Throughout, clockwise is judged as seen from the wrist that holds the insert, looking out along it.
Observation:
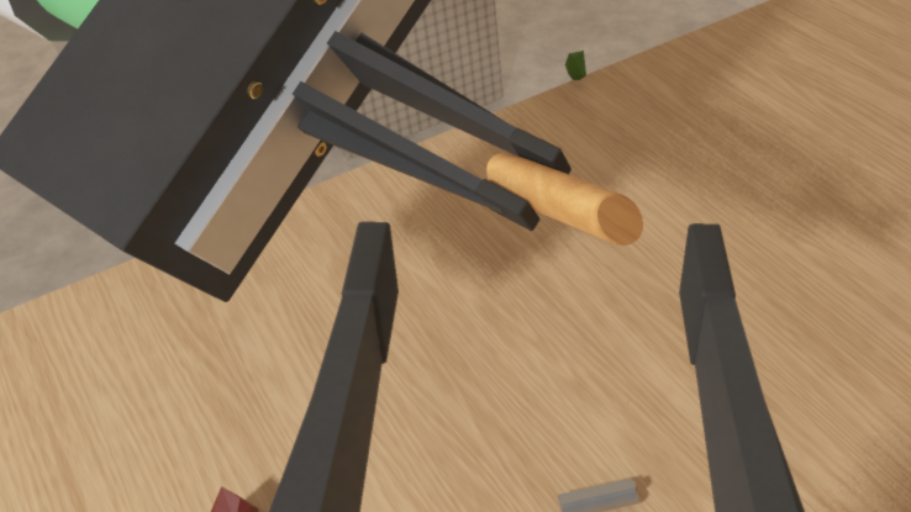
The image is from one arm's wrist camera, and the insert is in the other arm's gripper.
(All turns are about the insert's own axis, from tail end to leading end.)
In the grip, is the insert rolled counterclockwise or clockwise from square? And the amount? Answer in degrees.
8° clockwise
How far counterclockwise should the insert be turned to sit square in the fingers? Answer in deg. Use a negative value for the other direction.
8
